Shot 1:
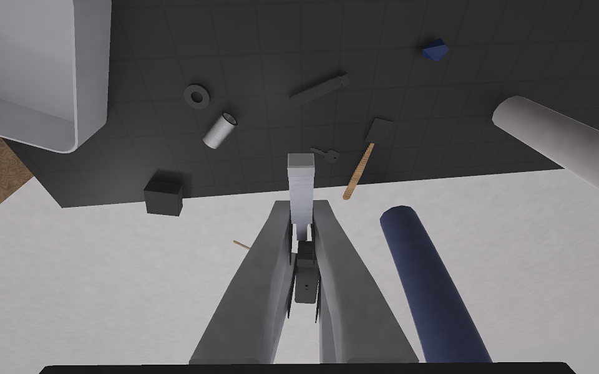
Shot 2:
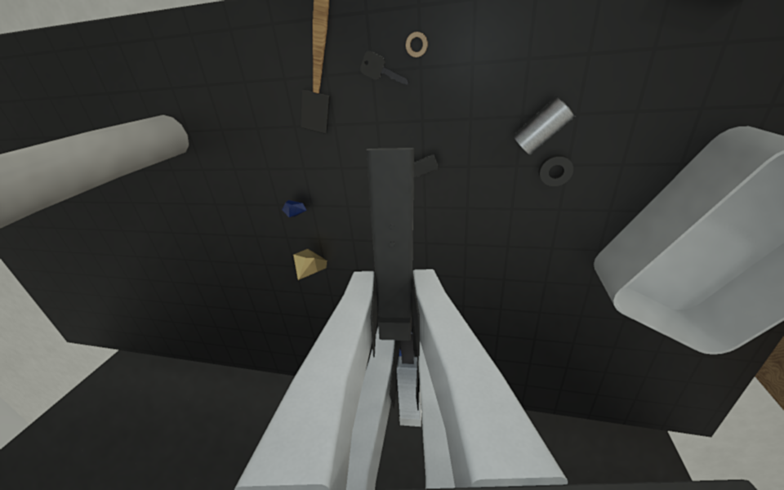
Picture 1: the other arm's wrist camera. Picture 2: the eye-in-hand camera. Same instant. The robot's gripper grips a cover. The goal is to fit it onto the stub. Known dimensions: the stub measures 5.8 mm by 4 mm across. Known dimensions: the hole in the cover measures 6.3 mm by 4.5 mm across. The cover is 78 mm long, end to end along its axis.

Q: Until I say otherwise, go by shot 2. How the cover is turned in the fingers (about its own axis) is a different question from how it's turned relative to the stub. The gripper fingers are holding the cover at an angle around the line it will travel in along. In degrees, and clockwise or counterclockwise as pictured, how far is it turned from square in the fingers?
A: 5 degrees, clockwise
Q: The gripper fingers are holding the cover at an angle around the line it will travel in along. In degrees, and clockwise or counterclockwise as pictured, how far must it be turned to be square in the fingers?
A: 5 degrees, counterclockwise
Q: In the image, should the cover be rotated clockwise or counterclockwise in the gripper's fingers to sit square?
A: counterclockwise
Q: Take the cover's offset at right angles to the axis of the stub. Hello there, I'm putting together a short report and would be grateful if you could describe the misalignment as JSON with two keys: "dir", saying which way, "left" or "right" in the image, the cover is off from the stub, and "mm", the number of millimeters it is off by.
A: {"dir": "left", "mm": 5}
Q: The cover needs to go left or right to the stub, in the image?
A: Right
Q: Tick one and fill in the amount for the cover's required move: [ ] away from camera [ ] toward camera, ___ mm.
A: Away from camera, 5 mm
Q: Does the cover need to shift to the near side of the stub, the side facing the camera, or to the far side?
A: far
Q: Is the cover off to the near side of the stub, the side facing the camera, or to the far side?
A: near
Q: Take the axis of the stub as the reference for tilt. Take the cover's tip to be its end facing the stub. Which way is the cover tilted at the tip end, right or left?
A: Left
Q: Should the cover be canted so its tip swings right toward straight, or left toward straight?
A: Right
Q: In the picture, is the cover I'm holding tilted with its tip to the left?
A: Yes
